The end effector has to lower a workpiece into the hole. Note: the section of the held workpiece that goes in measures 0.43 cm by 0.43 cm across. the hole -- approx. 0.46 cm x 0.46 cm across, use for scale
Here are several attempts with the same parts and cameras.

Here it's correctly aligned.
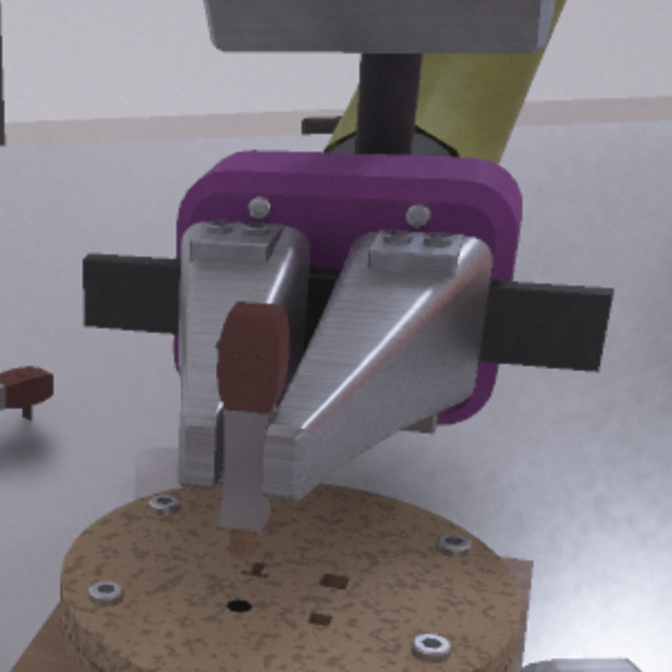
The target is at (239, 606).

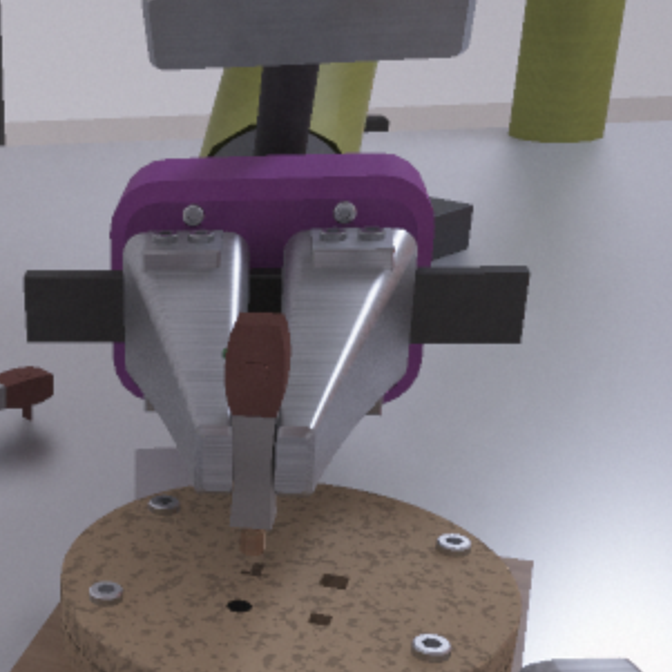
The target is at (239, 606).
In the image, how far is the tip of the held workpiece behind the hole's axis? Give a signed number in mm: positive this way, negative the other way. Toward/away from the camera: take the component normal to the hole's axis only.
10.1

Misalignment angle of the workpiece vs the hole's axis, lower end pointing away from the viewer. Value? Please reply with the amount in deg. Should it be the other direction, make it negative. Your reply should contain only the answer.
1

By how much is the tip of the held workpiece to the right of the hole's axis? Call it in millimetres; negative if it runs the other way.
1.8

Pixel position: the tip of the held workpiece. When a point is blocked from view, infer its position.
(252, 551)

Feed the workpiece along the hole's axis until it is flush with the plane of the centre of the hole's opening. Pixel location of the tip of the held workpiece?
(250, 580)

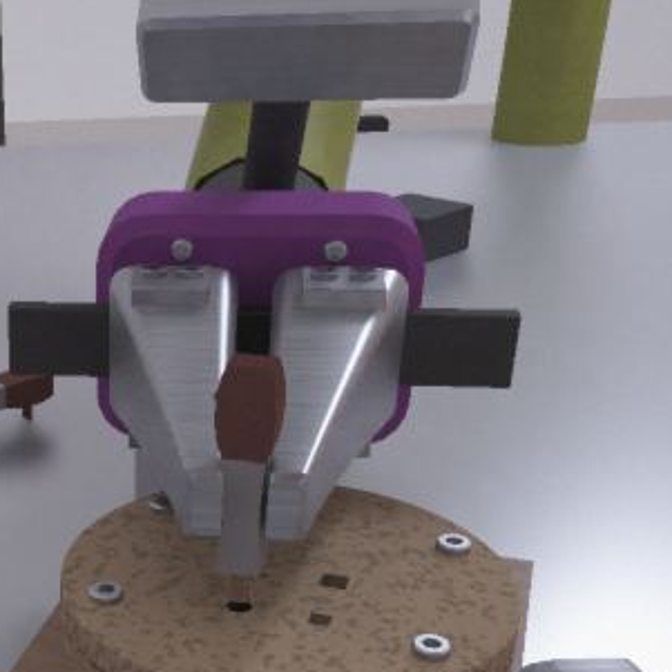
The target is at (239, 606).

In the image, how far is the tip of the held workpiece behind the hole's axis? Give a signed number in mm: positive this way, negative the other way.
0.0

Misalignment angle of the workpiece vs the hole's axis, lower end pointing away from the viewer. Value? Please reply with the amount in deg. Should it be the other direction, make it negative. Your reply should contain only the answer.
0

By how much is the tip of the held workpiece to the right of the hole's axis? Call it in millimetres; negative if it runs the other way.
0.0

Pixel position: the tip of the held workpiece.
(239, 597)

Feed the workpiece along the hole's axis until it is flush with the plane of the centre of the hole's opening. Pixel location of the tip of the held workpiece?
(239, 606)

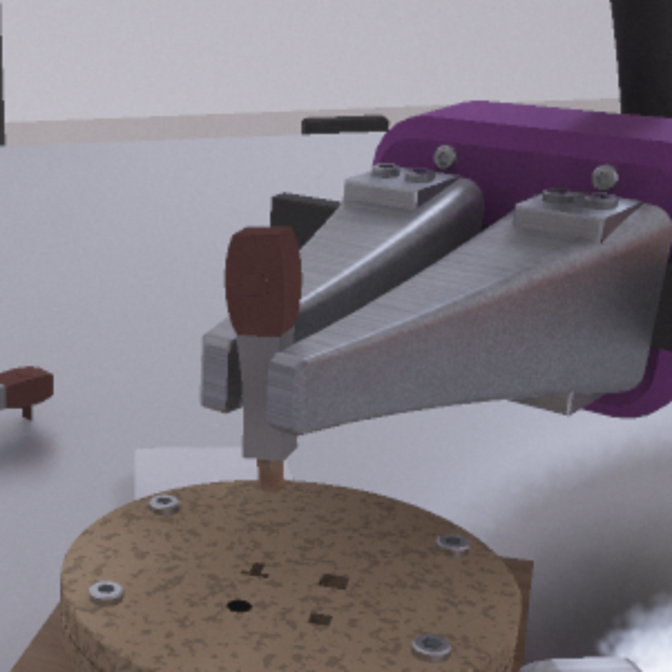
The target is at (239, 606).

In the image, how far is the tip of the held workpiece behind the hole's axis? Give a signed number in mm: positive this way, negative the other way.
4.0

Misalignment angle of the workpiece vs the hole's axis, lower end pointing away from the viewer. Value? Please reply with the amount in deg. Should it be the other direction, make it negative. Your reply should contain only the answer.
-3

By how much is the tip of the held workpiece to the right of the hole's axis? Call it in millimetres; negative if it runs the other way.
4.4

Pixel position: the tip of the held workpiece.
(271, 487)

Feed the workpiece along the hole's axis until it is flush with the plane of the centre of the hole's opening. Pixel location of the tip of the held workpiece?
(263, 597)

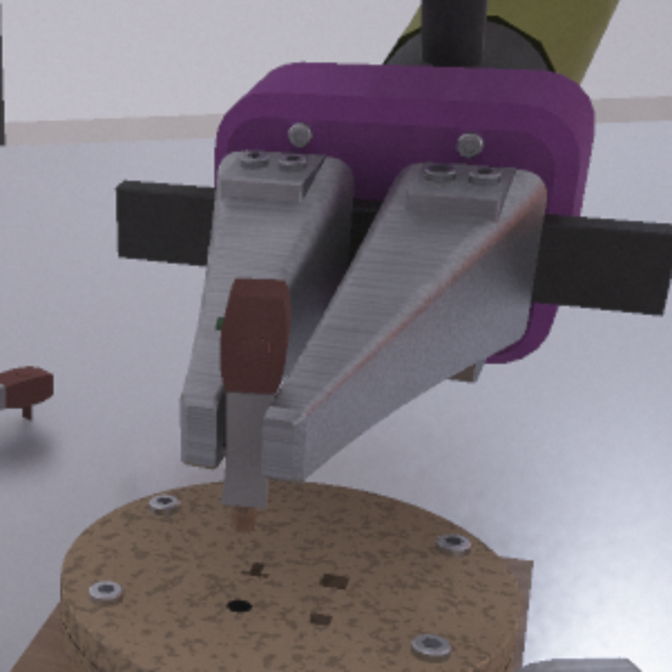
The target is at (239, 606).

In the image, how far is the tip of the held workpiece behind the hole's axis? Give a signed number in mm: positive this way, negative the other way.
-3.8

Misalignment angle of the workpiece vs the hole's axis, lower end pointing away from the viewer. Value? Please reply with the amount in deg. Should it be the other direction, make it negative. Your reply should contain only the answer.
10

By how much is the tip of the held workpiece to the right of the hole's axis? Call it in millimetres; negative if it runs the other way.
-0.1

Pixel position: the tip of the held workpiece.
(243, 525)

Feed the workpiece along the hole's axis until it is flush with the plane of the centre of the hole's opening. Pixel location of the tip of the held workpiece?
(237, 616)

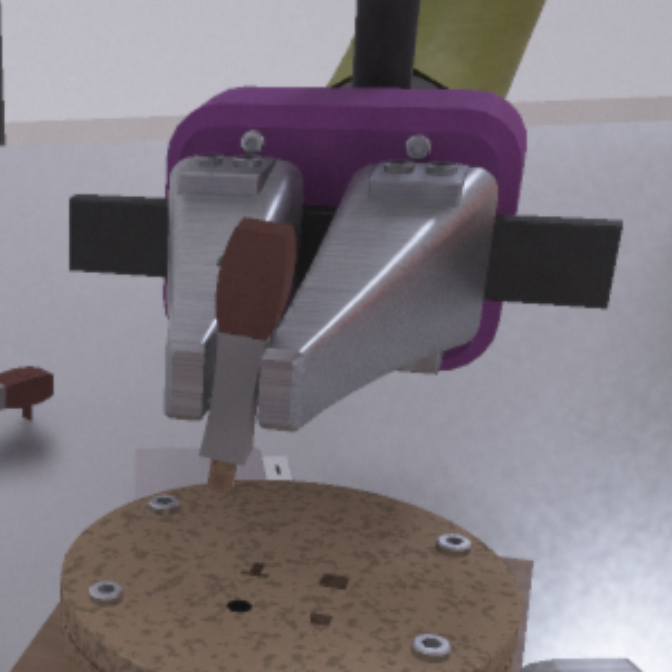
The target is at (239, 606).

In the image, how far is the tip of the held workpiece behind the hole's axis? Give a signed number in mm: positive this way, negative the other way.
-5.5

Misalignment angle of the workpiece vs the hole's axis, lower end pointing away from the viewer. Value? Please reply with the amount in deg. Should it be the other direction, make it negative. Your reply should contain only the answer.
2

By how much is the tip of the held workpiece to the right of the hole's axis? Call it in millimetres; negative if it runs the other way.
-4.5

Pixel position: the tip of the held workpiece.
(219, 487)

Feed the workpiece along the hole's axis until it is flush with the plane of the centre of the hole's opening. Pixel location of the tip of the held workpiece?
(213, 620)

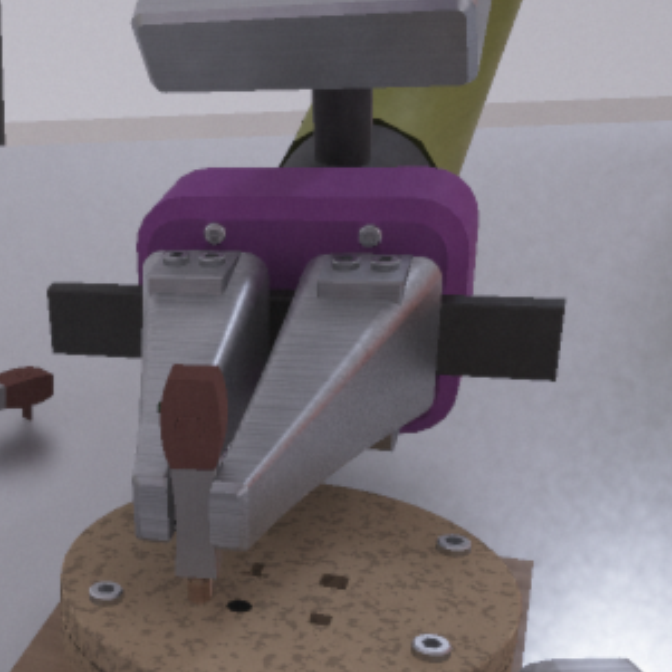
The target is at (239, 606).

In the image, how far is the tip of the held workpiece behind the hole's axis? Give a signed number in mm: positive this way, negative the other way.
1.8

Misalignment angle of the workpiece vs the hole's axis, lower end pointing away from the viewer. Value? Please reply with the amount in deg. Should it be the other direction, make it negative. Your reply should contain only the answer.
4

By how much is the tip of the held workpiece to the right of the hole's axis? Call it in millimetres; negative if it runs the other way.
-7.3

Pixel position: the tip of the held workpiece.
(199, 597)

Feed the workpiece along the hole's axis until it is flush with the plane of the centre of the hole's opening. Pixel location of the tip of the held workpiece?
(199, 599)
